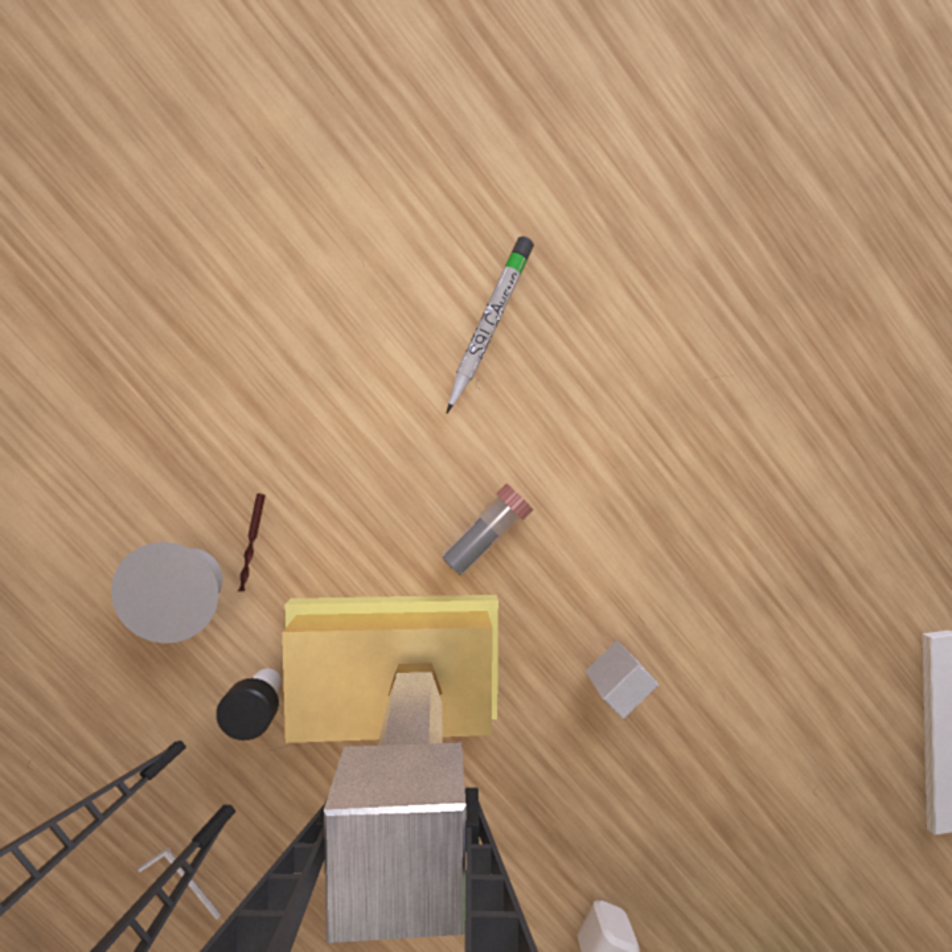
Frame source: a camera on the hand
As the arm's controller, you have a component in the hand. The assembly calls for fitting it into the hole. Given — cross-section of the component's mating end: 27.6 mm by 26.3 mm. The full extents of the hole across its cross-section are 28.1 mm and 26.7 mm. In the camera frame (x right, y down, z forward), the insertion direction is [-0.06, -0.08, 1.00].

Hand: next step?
It's lined up and straight, so slide it straight in.
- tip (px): [414, 695]
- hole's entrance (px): [415, 685]
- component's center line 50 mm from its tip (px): [407, 764]
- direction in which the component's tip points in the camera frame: [-0.06, -0.07, 1.00]
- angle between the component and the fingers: 6 deg
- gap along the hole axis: 9.1 mm
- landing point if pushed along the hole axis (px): [415, 685]
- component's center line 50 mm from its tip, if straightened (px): [407, 765]
